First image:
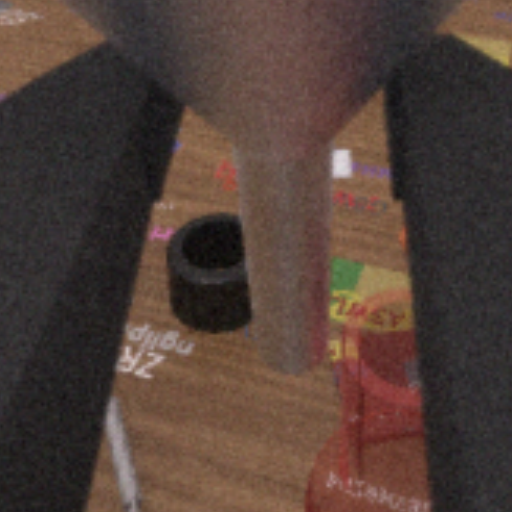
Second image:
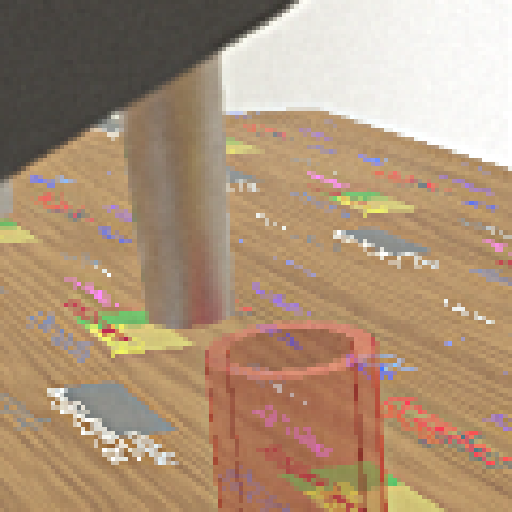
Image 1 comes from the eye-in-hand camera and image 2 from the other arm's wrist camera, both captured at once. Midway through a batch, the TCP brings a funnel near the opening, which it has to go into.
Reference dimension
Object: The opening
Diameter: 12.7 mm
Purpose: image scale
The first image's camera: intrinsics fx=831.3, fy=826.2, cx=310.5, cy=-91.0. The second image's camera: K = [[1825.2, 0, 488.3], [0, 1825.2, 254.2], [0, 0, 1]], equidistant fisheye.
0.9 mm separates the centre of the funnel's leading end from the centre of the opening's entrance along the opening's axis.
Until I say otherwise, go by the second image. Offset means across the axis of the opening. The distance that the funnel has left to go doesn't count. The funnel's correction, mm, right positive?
9.7 mm

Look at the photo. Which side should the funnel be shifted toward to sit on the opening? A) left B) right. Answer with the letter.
B

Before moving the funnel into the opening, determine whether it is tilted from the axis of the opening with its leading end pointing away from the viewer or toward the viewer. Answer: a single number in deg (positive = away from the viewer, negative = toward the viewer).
-1

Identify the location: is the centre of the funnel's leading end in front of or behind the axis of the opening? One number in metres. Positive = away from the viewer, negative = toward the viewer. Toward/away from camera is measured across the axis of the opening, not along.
+0.0110

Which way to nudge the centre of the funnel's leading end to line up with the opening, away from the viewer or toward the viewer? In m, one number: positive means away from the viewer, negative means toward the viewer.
-0.0110

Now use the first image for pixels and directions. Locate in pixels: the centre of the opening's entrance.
(408, 342)

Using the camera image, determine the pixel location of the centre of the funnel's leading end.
(292, 341)

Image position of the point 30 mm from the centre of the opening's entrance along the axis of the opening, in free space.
(418, 154)

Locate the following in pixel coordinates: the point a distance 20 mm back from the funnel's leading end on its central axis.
(286, 220)

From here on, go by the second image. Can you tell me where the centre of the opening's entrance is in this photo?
(290, 348)

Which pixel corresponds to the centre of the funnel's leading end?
(191, 314)

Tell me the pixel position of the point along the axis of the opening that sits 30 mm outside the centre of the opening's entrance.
(268, 44)

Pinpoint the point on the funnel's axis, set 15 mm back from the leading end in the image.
(177, 172)

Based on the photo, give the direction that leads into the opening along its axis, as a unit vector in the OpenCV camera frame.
[0.04, 0.96, 0.28]

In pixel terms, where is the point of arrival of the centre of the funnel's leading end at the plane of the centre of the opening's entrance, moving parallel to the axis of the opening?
(191, 322)

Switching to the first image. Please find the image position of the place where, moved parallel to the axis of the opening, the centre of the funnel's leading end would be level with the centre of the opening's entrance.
(292, 346)
